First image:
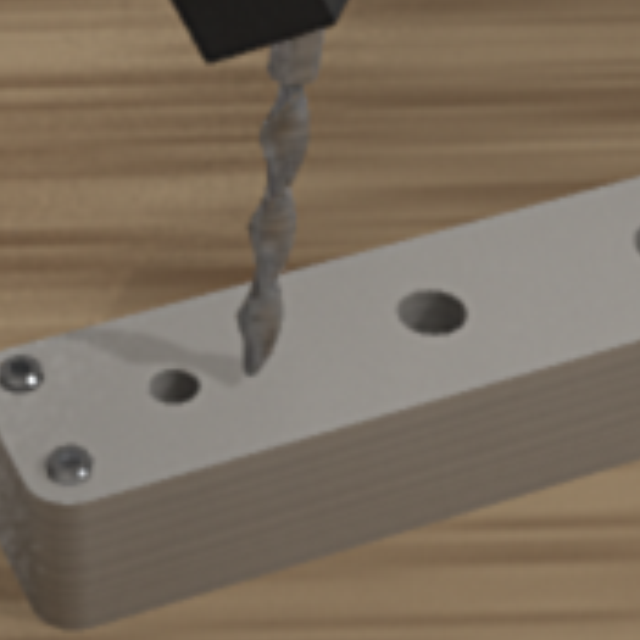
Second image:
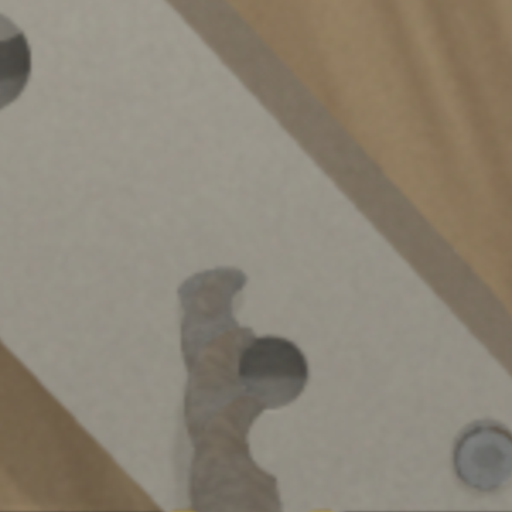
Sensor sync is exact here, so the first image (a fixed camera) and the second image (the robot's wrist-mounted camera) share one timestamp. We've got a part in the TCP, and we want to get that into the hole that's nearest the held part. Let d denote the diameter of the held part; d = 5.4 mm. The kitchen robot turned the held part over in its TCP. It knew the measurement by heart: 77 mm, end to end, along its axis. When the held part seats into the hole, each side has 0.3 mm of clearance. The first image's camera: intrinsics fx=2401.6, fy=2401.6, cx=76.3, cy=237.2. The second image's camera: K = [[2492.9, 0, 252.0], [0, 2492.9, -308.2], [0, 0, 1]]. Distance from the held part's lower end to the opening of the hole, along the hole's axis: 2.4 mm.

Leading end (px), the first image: [253, 361]
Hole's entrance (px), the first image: [173, 385]
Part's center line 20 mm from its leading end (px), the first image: [270, 233]
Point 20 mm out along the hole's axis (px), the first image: [173, 254]
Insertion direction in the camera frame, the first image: [0.03, 0.78, 0.63]
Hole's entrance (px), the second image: [268, 374]
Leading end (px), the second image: [212, 284]
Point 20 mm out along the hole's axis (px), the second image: [282, 495]
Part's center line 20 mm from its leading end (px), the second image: [221, 374]
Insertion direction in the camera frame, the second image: [-0.04, -0.15, 0.99]
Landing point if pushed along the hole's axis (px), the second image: [211, 272]
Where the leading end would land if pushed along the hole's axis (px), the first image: [253, 376]
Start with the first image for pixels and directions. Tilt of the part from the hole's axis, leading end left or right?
Left
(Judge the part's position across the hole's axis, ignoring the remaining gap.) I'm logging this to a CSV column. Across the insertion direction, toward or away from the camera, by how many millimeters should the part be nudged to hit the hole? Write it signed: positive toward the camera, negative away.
1.7
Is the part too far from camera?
Yes
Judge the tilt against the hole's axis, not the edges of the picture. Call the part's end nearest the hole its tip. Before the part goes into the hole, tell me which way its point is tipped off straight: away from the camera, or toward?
Away
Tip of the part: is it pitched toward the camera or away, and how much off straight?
Away, 2°
